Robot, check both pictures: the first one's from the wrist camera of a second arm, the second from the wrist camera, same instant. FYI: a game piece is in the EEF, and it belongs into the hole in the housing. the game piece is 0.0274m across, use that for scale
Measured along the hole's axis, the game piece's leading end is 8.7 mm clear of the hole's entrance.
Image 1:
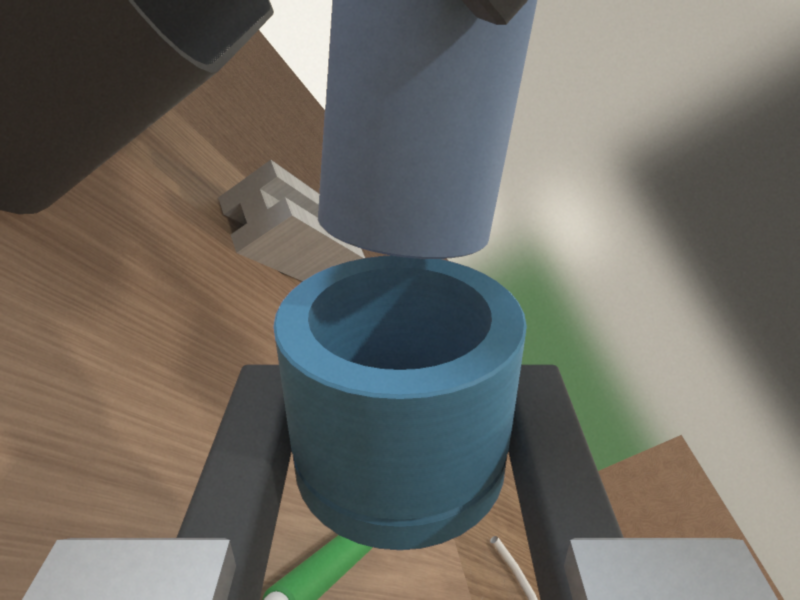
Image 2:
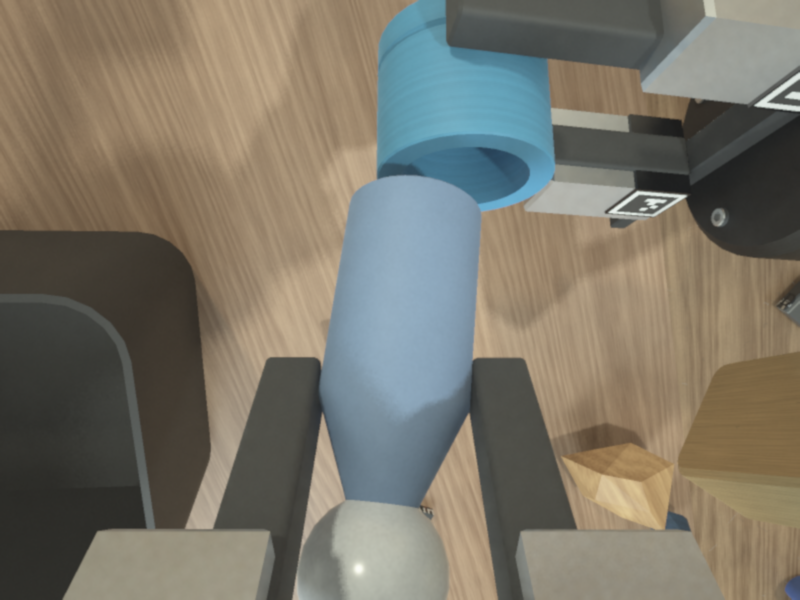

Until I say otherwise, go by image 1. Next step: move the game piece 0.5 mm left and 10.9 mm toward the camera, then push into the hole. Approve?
No. Tilt the game piece's rear end 7.1° left and 7.6° toward the camera, pivoting on its leading end. Then make that move, and guide it straight in.
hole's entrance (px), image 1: [399, 311]
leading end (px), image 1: [403, 228]
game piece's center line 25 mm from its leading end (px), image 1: [425, 60]
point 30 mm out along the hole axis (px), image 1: [399, 108]
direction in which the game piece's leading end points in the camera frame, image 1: [-0.12, 0.90, 0.41]
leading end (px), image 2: [415, 212]
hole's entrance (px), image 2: [464, 179]
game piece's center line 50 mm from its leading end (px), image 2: [386, 460]
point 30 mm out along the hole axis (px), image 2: [468, 315]
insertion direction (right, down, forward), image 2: [0.00, -0.97, 0.24]
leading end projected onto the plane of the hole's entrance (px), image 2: [415, 174]
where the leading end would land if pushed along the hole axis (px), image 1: [403, 276]

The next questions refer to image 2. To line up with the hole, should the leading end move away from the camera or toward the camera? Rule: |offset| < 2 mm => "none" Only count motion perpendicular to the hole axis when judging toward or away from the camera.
away

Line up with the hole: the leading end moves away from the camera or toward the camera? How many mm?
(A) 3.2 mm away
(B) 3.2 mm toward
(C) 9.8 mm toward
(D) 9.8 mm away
A
